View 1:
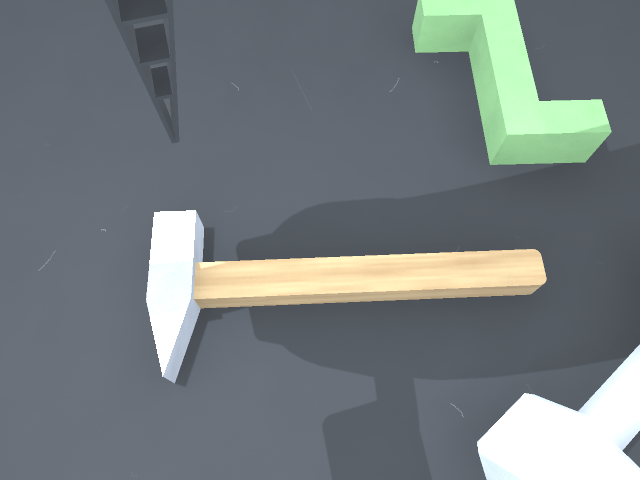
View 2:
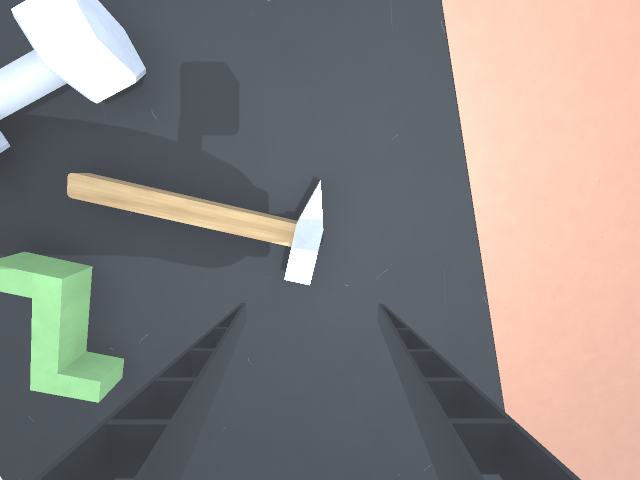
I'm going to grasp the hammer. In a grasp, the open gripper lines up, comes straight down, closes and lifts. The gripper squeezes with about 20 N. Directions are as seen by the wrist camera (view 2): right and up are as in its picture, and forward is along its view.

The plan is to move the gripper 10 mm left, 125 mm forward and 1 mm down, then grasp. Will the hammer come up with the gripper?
No

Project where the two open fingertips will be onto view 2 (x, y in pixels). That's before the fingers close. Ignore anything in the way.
[270, 280] and [342, 281]
